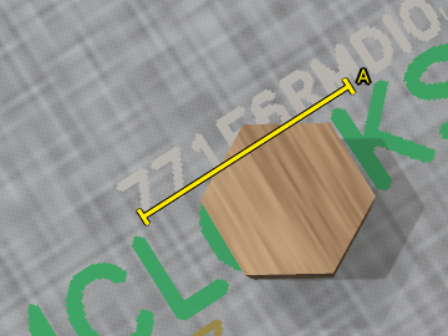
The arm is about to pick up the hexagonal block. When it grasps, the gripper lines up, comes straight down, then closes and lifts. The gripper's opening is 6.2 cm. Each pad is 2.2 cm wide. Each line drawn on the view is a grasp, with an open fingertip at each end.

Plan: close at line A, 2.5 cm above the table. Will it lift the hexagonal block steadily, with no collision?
Yes.
